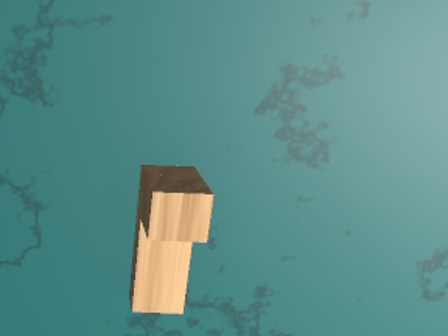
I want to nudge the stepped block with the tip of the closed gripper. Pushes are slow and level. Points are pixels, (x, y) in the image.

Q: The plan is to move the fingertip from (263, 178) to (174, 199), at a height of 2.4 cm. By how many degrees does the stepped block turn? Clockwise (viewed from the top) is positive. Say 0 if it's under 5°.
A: -24
